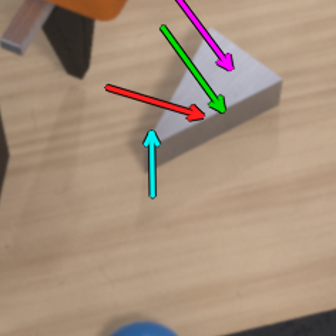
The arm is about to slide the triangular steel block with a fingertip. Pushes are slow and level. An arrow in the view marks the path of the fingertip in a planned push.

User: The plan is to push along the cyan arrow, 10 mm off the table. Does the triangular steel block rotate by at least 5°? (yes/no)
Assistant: yes
